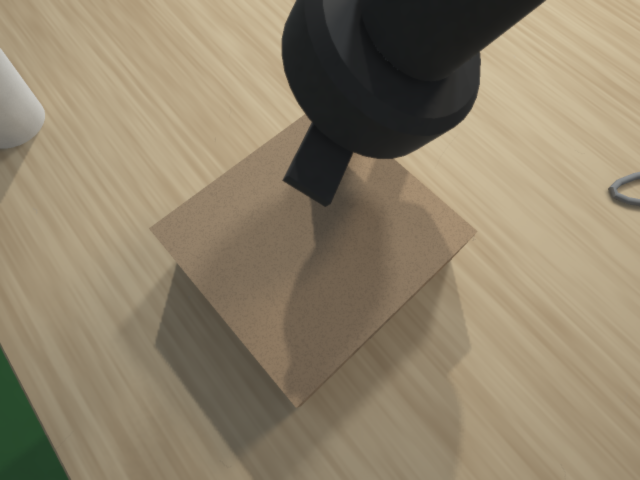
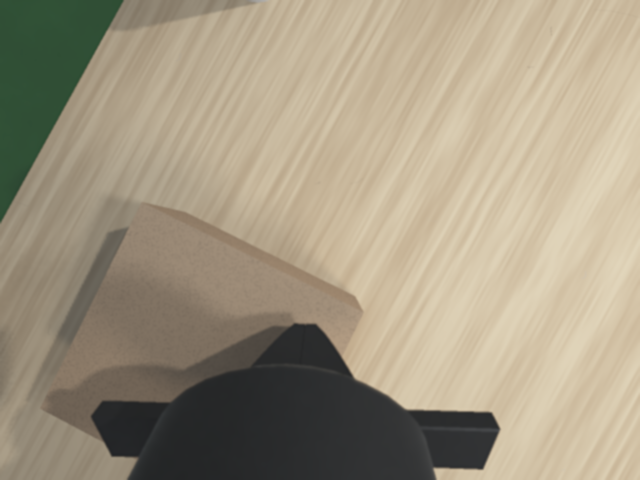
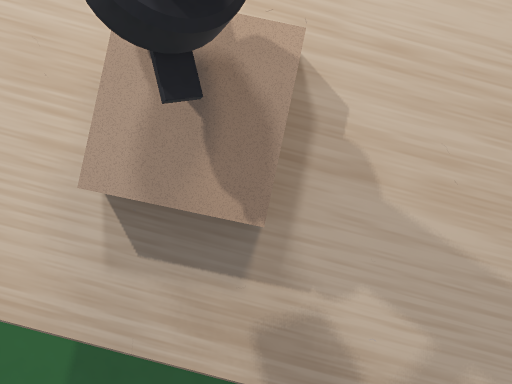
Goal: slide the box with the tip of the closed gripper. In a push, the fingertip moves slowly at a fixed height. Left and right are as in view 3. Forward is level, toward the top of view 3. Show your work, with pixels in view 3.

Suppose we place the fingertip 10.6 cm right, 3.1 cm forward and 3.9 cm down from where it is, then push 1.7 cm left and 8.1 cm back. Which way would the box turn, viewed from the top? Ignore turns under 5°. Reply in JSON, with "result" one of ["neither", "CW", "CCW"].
Center of mass: (196, 114)
Path: (306, 0) to (281, 121)
Looking along the push, its line passes 5.6 cm left of the center of mass.
Pushing on the left turns it clockwise.
Answer: {"result": "CW"}
